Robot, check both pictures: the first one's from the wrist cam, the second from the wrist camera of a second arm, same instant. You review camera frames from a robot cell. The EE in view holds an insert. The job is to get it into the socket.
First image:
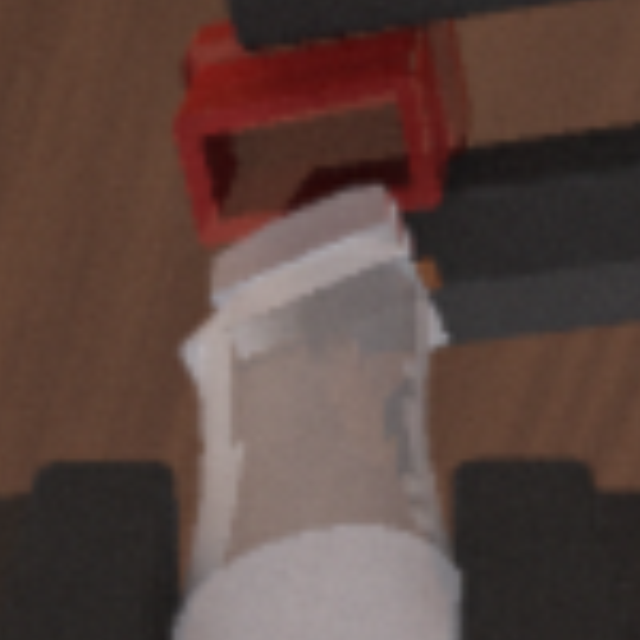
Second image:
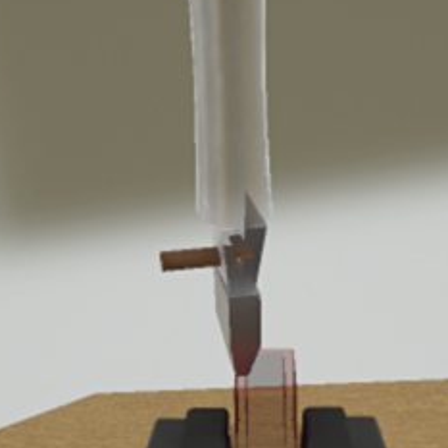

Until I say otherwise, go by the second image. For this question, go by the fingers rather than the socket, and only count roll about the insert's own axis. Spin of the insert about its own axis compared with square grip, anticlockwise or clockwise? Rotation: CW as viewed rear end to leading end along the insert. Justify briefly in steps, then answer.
Across its leading end, its midline runs from (232, 368) to (245, 366)
Square in the fingers, that would run from (232, 367) to (245, 368)
So it's rolled about 24° anticlockwise
So: anticlockwise

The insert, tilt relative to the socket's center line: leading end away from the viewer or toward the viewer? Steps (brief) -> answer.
If it were straight, the insert would be seen about 65° from end-on
It's seen about 60° from end-on
Its rear end leans 65 - 60 = 5° toward the viewer, so its leading end points away from the viewer
So: away

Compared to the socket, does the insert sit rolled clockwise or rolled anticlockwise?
anticlockwise
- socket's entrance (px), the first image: (306, 161)
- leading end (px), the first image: (313, 220)
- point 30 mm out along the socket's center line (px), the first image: (265, 292)
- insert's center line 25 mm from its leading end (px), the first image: (314, 327)
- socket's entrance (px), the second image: (265, 370)
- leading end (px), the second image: (239, 367)
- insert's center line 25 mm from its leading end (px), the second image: (234, 230)
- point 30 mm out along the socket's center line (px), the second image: (263, 197)
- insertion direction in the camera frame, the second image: [0.00, 0.88, 0.48]
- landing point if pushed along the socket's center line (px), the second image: (239, 369)
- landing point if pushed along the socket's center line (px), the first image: (314, 218)

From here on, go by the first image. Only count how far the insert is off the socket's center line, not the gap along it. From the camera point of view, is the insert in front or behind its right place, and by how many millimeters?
Behind, 4.2 mm

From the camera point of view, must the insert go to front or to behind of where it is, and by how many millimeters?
To front, 4.2 mm
